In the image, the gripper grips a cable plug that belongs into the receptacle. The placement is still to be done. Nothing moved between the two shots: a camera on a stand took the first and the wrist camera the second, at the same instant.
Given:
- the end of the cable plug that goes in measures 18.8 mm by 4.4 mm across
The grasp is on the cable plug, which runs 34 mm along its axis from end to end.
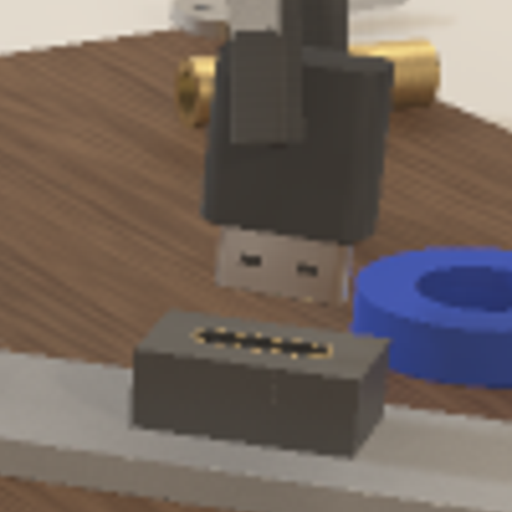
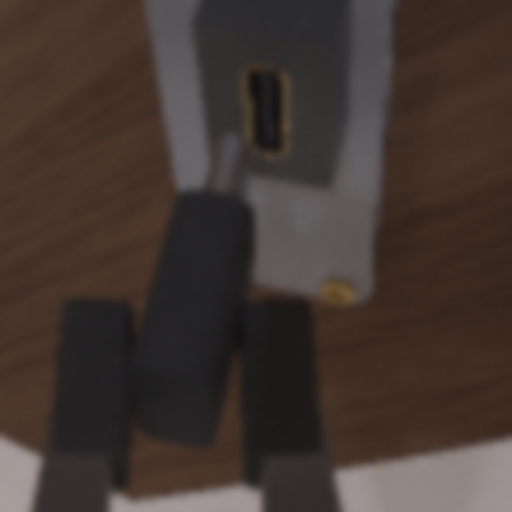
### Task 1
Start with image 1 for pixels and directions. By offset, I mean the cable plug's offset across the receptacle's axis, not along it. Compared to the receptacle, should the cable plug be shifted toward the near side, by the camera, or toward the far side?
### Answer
Toward the far side, 2.9 mm.

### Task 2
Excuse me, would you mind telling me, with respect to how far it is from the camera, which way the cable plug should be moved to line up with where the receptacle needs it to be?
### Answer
Farther from the camera

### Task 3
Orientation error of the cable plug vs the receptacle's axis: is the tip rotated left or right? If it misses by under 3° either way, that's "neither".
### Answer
neither

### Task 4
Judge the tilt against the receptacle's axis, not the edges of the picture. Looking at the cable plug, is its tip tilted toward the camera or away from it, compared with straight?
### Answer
toward

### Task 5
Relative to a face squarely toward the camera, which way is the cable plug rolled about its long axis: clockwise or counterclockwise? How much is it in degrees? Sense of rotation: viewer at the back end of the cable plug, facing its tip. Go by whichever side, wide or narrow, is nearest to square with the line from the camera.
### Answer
16.2° clockwise

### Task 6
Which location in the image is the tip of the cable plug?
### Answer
[280, 292]

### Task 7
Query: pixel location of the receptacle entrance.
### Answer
[262, 344]

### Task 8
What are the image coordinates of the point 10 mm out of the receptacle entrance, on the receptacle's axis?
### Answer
[268, 276]

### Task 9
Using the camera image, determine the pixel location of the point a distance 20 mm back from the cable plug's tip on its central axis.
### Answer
[295, 153]

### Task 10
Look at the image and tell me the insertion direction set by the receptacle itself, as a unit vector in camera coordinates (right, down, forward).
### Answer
[0.01, 0.88, 0.47]

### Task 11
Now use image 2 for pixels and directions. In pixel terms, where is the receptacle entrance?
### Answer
[266, 112]

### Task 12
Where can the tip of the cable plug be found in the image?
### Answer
[233, 173]

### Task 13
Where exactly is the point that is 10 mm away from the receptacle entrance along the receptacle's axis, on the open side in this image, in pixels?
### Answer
[248, 174]

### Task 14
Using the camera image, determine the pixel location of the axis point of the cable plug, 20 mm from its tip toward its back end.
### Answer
[198, 309]

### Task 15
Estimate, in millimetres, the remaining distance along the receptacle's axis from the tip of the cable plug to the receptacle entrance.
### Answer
8.8 mm

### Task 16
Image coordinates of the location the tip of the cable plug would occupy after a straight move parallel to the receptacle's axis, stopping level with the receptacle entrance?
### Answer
[249, 120]

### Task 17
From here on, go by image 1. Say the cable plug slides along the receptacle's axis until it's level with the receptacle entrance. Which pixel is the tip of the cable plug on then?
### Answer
[275, 351]
